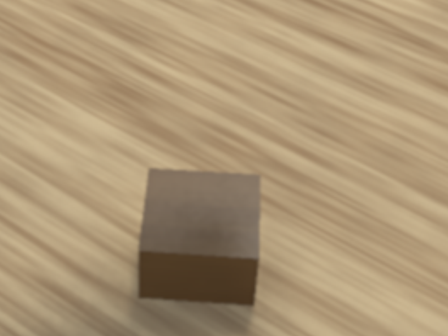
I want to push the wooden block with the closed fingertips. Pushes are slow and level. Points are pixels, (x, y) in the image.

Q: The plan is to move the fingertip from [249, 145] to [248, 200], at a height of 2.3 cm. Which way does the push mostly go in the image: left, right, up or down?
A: down

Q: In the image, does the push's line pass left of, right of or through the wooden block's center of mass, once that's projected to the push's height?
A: Right of it

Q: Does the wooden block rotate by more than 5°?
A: Yes
